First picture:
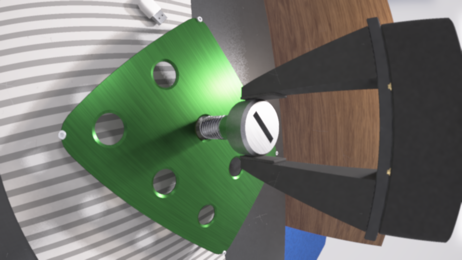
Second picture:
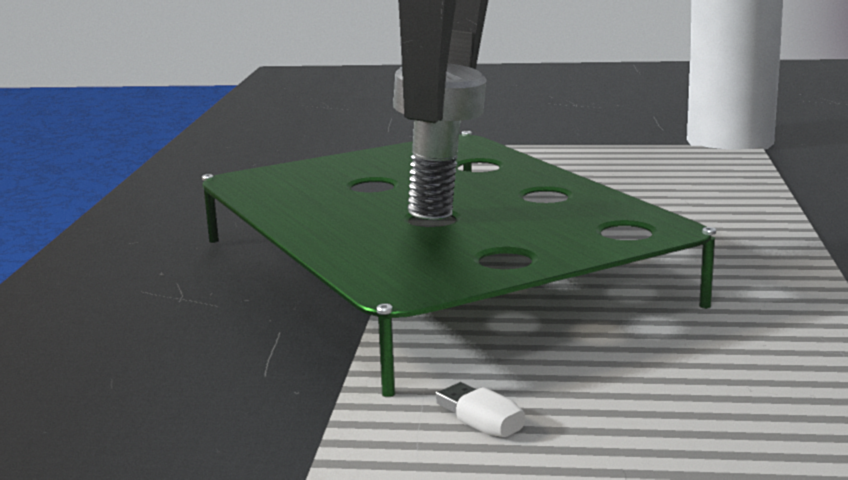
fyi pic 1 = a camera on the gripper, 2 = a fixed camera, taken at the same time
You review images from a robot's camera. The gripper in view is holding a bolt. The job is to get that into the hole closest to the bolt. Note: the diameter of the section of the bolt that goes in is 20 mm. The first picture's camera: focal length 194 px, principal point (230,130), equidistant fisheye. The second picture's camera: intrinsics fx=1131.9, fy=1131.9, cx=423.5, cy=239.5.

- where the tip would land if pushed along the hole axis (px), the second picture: (430,217)
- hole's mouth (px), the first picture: (206,128)
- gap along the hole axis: 2.3 mm
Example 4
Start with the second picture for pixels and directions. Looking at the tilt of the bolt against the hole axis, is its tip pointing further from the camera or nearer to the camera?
further
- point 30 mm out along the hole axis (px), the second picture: (430,150)
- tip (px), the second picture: (430,212)
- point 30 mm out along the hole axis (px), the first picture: (230,128)
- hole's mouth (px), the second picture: (432,217)
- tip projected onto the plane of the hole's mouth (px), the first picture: (206,127)
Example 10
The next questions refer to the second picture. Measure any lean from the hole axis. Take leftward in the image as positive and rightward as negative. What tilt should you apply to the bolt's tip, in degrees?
-6°
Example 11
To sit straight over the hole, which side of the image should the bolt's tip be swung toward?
Right
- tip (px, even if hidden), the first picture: (208,127)
